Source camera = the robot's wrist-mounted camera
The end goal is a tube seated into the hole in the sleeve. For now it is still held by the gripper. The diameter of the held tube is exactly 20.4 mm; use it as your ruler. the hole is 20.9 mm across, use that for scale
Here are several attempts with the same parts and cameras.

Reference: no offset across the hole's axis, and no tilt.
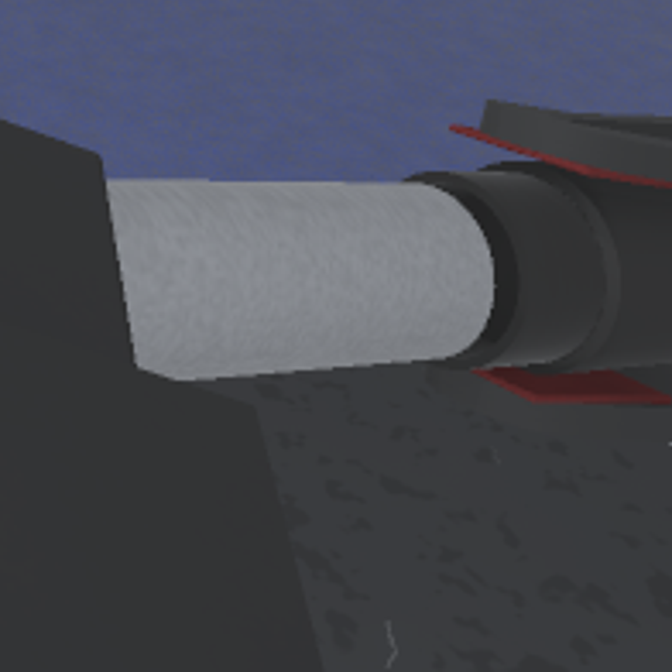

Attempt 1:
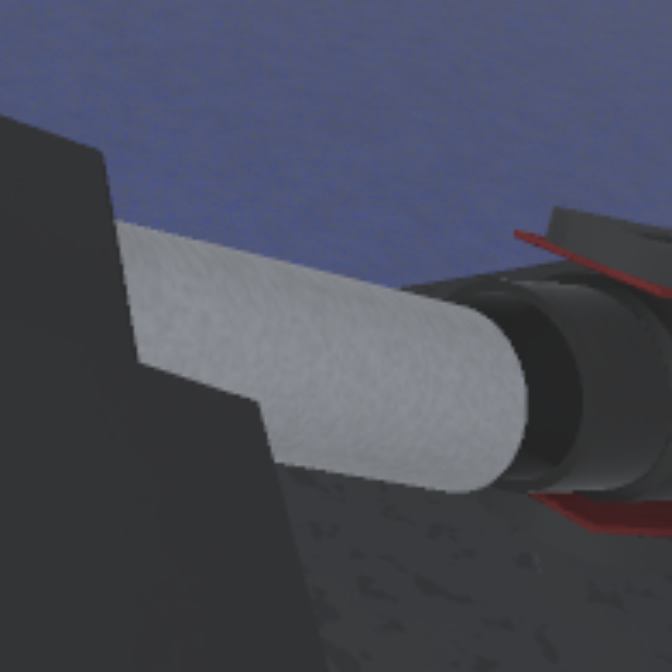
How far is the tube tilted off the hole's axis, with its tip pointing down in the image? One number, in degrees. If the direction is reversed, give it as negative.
8
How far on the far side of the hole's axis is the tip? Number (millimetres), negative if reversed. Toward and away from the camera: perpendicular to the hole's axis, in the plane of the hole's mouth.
1.4
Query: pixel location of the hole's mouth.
x=501, y=383

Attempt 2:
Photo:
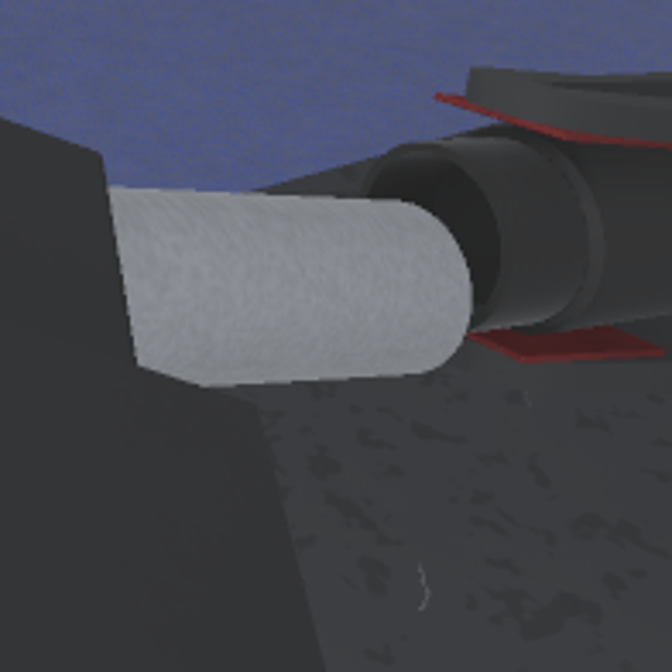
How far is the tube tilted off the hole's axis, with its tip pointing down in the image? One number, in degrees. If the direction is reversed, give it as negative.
4
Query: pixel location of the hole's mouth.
x=428, y=236

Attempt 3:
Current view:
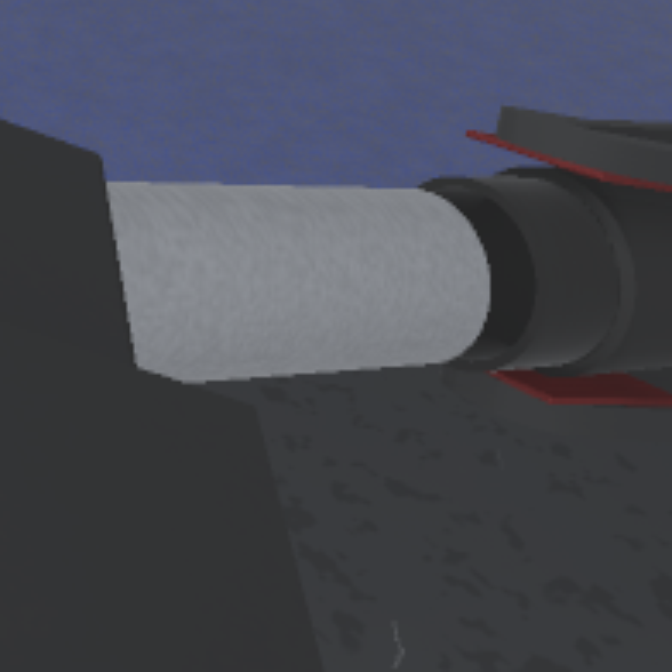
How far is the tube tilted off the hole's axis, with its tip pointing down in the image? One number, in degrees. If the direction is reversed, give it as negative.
0
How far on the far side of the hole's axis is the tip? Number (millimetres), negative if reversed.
-0.1
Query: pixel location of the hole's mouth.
x=460, y=272
